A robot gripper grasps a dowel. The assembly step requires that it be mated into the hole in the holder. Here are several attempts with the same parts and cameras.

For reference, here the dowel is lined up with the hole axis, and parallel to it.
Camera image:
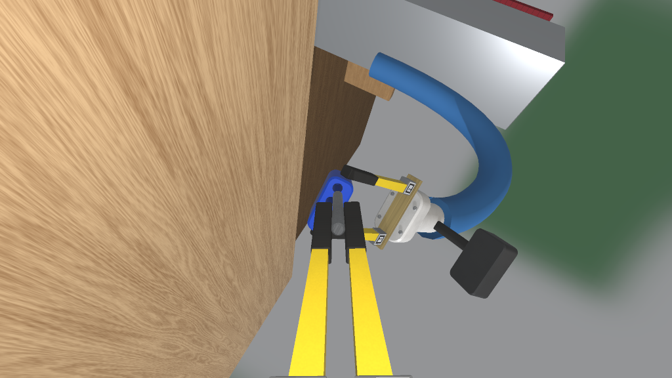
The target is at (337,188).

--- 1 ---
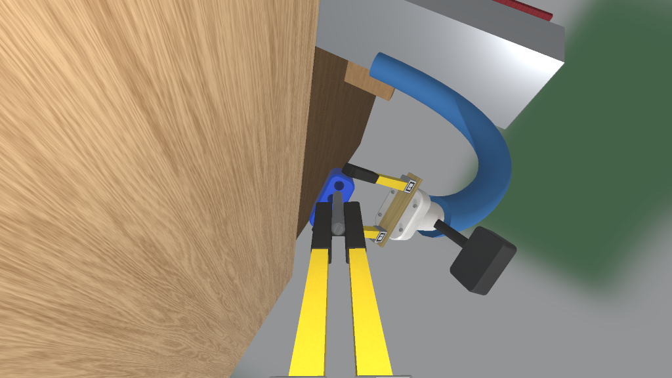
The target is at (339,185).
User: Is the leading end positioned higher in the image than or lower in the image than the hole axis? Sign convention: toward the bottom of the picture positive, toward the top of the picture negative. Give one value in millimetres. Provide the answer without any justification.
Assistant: 1.1
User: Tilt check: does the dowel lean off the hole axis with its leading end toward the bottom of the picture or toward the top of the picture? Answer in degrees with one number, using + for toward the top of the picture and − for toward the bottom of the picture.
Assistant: 0
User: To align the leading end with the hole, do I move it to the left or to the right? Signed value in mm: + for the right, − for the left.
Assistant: 1.3
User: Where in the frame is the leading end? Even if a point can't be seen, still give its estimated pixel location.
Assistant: (337,195)
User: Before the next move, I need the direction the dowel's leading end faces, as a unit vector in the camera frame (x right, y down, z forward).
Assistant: [0.01, -0.24, 0.97]

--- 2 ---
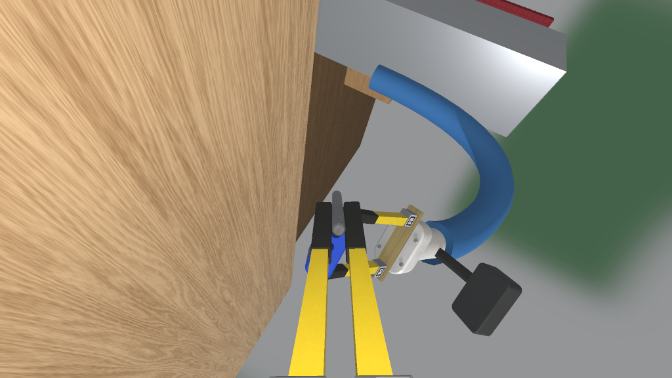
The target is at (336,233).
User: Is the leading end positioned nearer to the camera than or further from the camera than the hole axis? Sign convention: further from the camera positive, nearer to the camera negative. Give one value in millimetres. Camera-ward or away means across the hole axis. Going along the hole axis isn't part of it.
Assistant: -33.6
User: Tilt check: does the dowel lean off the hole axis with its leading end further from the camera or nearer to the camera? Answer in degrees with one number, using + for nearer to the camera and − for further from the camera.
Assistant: 0
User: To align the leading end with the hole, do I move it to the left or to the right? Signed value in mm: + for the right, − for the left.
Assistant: -0.5
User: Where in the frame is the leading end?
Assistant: (336,194)
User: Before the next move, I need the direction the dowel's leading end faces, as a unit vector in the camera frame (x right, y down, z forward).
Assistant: [-0.01, -0.25, 0.97]

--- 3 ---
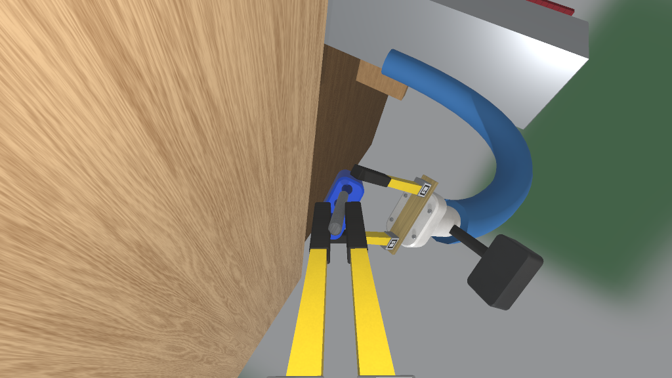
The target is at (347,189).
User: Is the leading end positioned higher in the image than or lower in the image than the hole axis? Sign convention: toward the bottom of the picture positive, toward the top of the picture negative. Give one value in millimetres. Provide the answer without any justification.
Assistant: 3.1
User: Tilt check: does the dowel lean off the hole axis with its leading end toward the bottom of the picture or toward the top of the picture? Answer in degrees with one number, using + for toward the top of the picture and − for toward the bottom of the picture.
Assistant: 0
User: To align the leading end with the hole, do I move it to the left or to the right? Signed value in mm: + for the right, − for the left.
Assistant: 2.5
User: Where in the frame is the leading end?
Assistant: (343,195)
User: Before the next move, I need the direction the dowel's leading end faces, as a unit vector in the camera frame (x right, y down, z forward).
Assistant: [0.10, -0.24, 0.97]

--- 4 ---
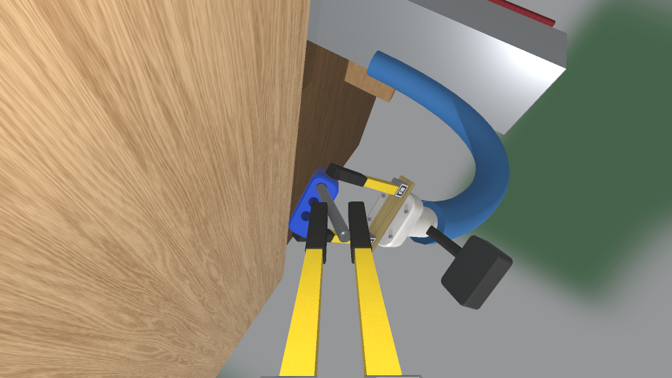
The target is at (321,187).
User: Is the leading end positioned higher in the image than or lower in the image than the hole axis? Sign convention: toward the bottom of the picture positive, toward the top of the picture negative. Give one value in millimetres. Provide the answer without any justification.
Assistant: -1.9
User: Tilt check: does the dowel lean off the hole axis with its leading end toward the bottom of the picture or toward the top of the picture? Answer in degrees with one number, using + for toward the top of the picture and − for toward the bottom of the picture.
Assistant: 10
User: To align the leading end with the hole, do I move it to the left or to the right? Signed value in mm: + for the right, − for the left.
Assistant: 0.1
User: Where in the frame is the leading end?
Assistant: (320,187)
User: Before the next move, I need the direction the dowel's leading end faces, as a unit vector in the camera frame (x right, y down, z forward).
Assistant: [-0.24, -0.39, 0.89]

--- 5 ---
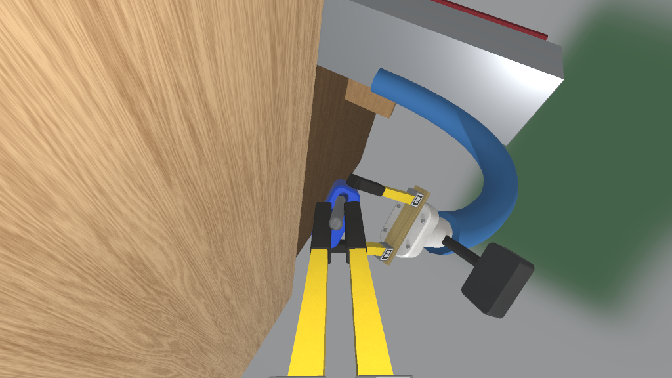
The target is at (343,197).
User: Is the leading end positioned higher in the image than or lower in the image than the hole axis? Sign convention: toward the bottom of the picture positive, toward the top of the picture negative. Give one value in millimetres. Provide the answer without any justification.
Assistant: 0.1
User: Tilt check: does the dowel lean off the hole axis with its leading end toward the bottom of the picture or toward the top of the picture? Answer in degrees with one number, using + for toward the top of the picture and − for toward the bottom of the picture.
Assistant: -2
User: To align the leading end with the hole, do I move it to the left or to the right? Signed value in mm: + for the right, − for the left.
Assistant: 2.2
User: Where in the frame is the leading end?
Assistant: (340,200)
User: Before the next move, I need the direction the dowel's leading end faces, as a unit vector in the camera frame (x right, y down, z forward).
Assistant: [0.06, -0.14, 0.99]

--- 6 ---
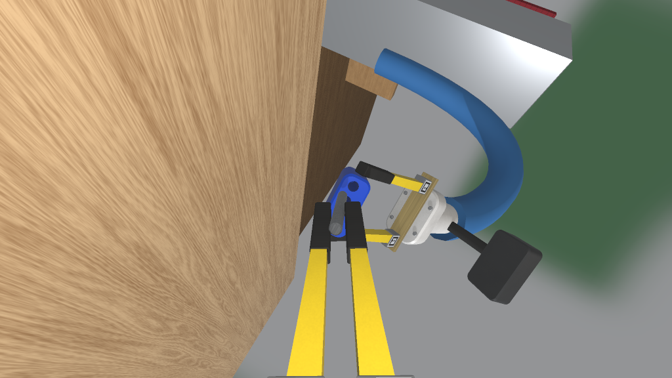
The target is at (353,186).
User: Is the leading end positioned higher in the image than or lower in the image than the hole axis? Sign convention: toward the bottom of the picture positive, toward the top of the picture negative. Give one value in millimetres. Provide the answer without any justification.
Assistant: 5.8
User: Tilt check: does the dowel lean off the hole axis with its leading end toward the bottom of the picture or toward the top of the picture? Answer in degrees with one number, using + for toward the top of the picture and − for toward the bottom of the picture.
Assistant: 0
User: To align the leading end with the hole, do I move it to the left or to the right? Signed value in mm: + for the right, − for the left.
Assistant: 8.4
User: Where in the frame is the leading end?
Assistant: (342,195)
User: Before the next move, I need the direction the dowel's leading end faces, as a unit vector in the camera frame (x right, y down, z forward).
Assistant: [0.08, -0.24, 0.97]

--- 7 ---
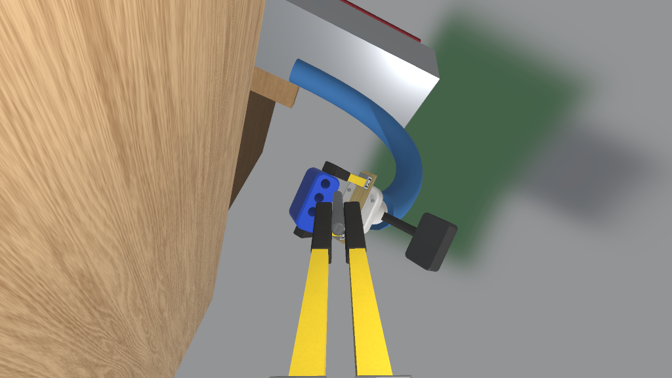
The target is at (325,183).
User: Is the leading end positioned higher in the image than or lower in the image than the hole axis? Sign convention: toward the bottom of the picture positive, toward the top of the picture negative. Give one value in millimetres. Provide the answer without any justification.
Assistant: 3.3
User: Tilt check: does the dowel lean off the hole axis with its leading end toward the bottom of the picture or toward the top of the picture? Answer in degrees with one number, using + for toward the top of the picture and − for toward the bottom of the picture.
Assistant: 2
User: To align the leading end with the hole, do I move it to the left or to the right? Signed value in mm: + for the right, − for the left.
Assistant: -0.4
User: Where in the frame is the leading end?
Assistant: (337,195)
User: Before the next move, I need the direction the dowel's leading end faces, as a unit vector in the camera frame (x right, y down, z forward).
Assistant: [0.01, -0.24, 0.97]
